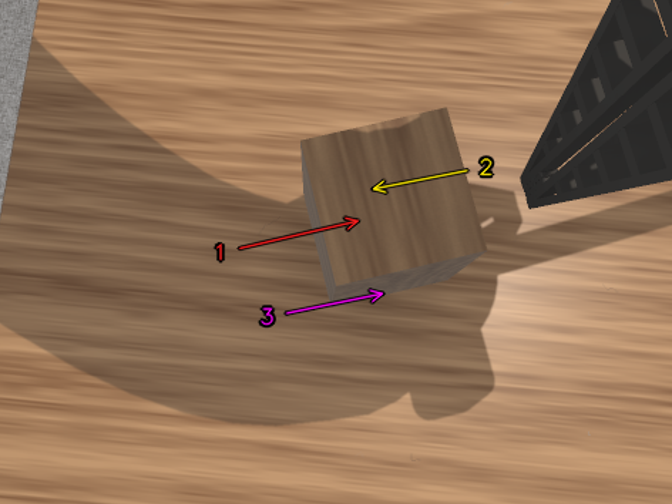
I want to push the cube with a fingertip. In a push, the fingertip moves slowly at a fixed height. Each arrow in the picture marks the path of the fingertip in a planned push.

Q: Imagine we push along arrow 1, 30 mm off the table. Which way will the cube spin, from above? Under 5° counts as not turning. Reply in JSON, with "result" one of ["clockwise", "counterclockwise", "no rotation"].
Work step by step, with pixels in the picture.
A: The push goes from (239, 248) to (357, 221).
In the picture, it goes mostly right.
The center of mass is at (382, 218).
The push's line passes through the center of mass.
Pushing right, through the center of mass, slides it with almost no turn.
Answer: {"result": "no rotation"}
